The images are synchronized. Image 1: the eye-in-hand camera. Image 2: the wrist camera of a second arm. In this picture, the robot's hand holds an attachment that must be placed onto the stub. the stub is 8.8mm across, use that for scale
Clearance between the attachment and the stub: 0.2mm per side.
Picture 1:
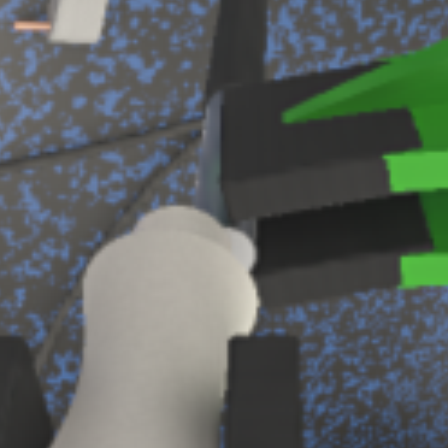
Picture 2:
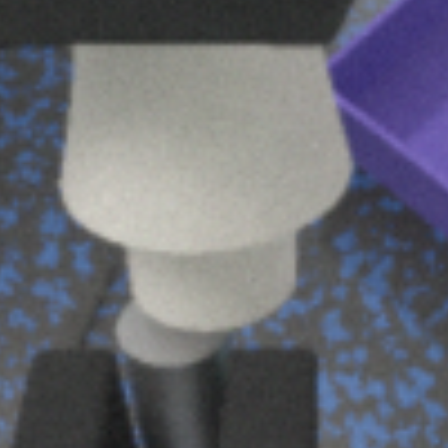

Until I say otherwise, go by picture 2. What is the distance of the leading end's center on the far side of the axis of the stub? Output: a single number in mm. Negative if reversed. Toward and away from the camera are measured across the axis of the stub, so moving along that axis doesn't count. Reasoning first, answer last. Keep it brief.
Picture 2: leading end at [214, 278], stub at [174, 323]
Picture 1: leading end at [180, 246], stub at [220, 254]
Let g be the gap along the axis, d the offset away from picture 2's camera, and s the offset to the right in picture 2
s ≈ 3.4 mm
In picture 2 it looks 3.0 mm out along the axis: 0.73 g + 0.69 d - 0.02 s = 3.0
In picture 1 it looks -5.1 mm across the axis (right is positive): -0.89 d - 0.46 s = -5.1
Solving: g = 0.4 mm, d = 4.0 mm
Final answer: 4.0
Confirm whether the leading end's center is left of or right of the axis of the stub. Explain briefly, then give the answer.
Leading end at [214, 278], stub at [174, 323]
Gap along the axis ≈ 0.5 mm
Pushed straight on, it lands at [214, 283]
Its miss has a component of 44.7 px right
Scale that way ≈ 13.0 px/mm
Offset = 44.7 / 13.0 = 3.4 mm
Final answer: Right
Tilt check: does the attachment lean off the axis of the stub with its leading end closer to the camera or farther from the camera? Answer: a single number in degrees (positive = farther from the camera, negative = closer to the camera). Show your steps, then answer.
Leading end at [214, 278]
10 mm back along its center line: [205, 171]
If it were straight, that would be at [203, 175]
The difference has a component of 3.6 px farther from the camera
At about 7.97 px/mm, that's 3.6 / 7.97 = 0.5 mm
Its tail end leans asin(0.5 / 10) = 3° that way, so its leading end points closer to the camera
Final answer: -3
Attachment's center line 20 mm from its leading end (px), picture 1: [157, 357]
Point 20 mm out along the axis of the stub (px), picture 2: [143, 97]
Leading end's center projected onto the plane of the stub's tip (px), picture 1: [181, 244]
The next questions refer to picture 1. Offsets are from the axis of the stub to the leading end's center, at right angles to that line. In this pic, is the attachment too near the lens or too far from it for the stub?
Too near
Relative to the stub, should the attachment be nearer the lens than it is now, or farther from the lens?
Farther
